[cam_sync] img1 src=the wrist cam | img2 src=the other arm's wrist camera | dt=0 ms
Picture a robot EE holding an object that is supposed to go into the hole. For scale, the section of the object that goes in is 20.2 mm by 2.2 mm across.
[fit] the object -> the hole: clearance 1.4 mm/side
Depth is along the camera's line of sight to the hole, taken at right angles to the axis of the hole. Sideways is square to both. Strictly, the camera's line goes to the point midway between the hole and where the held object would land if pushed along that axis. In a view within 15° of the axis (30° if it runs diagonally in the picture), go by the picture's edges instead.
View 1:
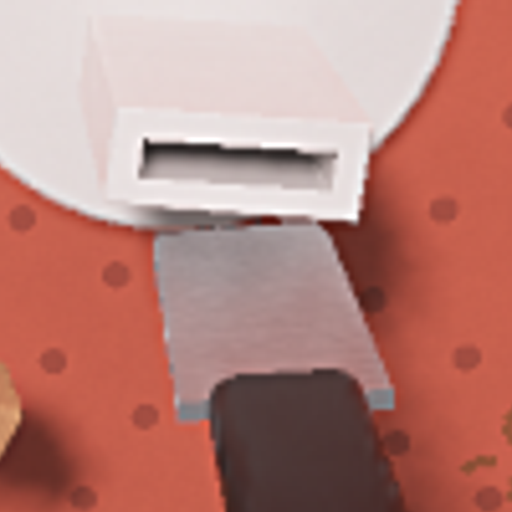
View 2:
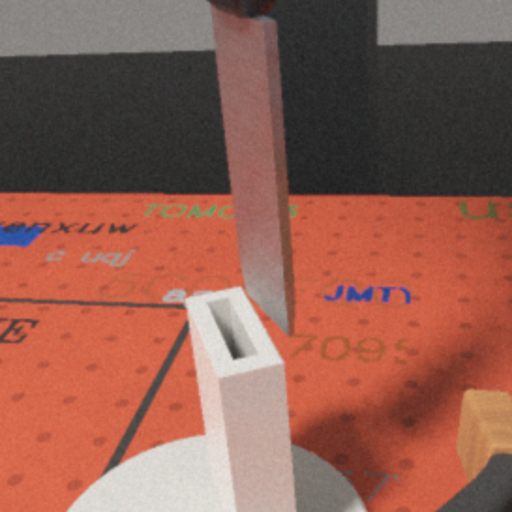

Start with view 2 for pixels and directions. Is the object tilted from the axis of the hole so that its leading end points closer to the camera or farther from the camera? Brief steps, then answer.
Leading end at (269, 313)
50 mm back along its center line: (246, 65)
If it were straight, that would be at (247, 61)
The difference has a component of 3.2 px closer to the camera
At about 1.34 px/mm, that's 3.2 / 1.34 = 2.4 mm
Its rear end leans asin(2.4 / 50) = 3° that way, so its leading end points farther from the camera
=> Farther
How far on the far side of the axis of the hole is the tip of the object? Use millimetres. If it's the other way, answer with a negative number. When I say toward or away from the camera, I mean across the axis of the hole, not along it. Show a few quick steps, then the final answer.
View 2: leading end at (269, 313), hole at (230, 326)
View 1: leading end at (235, 231), hole at (236, 165)
Let g be the gap along the axis, d the offset away from view 2's camera, and s the offset to the right in view 2
s ≈ 8.0 mm
In view 2 it looks 1.7 mm out along the axis: 0.85 g + 0.53 d - 0.02 s = 1.7
In view 1 it looks -3.4 mm across the axis (right is positive): 0.74 d - 0.67 s = -3.4
Solving: g = 0.5 mm, d = 2.6 mm
=> 2.6
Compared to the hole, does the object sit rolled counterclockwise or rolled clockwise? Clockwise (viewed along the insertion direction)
Counterclockwise
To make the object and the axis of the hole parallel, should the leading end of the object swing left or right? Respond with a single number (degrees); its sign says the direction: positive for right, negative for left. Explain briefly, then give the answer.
Leading end at (269, 313)
50 mm back along its center line: (246, 65)
If it were straight, that would be at (247, 61)
The difference has a component of 1.7 px left
At about 5.97 px/mm, that's 1.7 / 5.97 = 0.3 mm
Its rear end leans asin(0.3 / 50) = 0° that way
=> 0
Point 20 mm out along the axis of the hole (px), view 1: (259, 214)
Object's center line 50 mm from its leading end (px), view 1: (275, 374)
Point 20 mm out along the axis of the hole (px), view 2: (219, 235)
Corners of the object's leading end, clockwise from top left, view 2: (247, 293), (251, 291), (294, 335), (289, 337)
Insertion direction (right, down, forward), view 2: [0.07, 0.87, 0.48]
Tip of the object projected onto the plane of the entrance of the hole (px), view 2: (269, 315)
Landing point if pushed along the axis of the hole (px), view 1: (234, 230)
